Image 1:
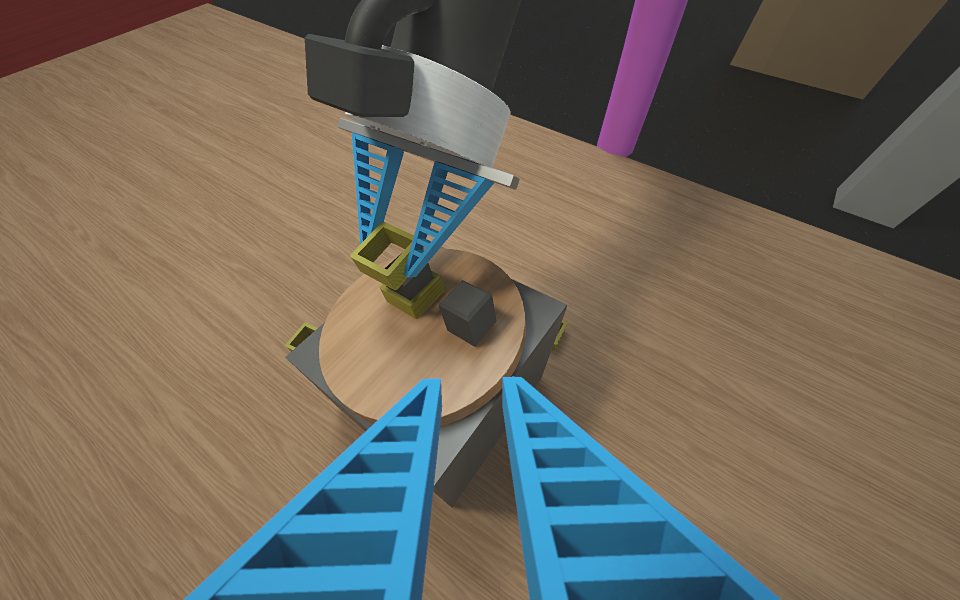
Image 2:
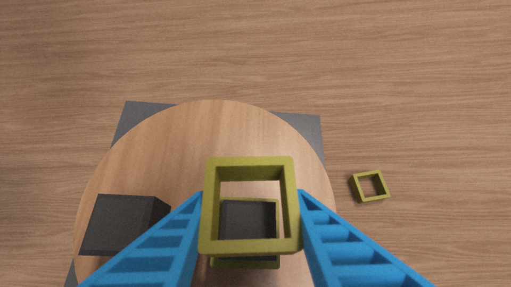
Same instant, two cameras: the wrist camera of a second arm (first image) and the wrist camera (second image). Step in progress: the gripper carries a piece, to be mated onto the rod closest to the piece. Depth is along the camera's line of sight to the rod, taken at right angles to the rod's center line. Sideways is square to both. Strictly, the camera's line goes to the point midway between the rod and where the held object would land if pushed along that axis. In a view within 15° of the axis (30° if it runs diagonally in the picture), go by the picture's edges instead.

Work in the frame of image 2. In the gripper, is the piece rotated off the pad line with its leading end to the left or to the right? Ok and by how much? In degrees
0 degrees

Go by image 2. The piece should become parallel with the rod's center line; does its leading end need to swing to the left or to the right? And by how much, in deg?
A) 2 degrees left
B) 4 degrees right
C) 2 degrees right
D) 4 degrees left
D

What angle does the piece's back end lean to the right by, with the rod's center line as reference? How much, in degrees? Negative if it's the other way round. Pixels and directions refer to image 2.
-4

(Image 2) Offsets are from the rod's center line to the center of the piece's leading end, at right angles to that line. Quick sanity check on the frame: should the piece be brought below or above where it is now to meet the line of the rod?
Below

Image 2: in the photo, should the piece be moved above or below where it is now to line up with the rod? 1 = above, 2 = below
2

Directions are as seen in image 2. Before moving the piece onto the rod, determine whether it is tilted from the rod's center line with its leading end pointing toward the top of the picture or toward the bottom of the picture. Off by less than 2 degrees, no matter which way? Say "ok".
Down

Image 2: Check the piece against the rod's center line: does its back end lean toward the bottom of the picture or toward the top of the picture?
Up

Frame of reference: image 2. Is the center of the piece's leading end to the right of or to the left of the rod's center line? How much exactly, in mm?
0 mm

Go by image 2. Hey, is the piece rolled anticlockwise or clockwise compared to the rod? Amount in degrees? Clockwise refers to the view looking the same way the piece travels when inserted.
3 degrees anticlockwise
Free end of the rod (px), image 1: (403, 265)
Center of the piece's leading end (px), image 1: (393, 262)
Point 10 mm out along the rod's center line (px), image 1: (398, 254)
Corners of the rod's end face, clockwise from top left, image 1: (383, 269), (403, 251), (423, 261), (403, 280)
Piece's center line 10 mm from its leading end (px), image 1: (388, 252)
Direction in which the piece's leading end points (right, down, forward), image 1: [0.12, 0.52, 0.85]
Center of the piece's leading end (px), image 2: (250, 210)
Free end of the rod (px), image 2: (248, 228)
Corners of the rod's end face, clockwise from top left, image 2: (227, 203), (272, 205), (272, 255), (223, 253)
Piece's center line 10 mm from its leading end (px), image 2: (250, 203)
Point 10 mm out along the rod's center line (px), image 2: (250, 226)
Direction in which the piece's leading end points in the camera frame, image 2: [-0.01, 0.51, 0.86]
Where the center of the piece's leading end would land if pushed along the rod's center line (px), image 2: (249, 213)
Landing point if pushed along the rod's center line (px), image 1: (397, 271)

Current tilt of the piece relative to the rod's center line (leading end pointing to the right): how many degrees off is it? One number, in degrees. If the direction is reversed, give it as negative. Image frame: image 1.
+3
